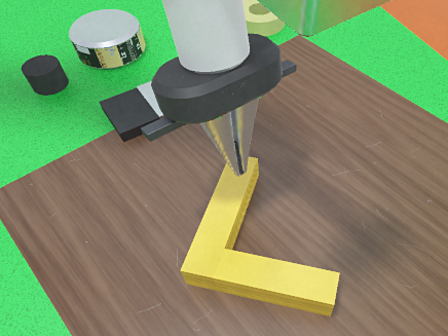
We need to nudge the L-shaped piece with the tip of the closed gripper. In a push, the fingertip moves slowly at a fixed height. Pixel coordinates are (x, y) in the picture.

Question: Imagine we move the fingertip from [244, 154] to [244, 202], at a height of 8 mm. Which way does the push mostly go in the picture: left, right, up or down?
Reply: down

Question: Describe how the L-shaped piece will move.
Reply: It slides along with almost no turn.
